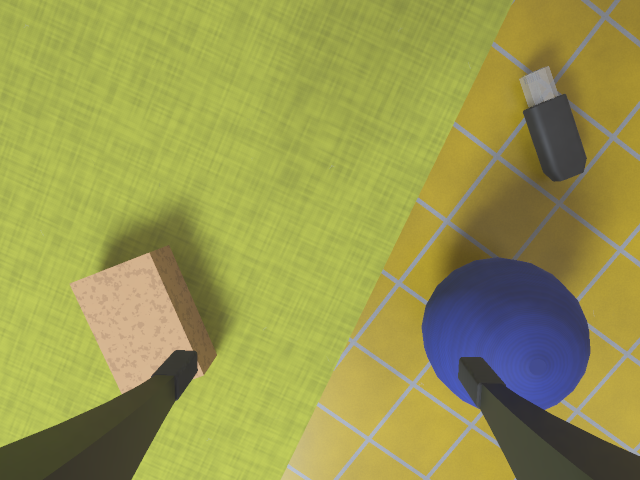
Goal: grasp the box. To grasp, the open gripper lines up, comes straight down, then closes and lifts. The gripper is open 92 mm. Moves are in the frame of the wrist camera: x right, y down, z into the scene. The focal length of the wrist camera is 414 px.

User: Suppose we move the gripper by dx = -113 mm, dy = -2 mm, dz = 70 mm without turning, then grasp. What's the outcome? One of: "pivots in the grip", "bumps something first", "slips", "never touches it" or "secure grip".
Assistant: secure grip

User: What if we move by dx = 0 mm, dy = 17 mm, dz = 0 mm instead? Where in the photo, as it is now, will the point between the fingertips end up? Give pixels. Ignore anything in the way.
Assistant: (327, 414)

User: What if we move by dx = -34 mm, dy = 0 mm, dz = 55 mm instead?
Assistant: (256, 330)

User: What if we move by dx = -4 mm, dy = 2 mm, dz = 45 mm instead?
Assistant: (316, 340)

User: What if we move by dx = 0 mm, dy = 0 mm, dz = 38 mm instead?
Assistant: (325, 338)
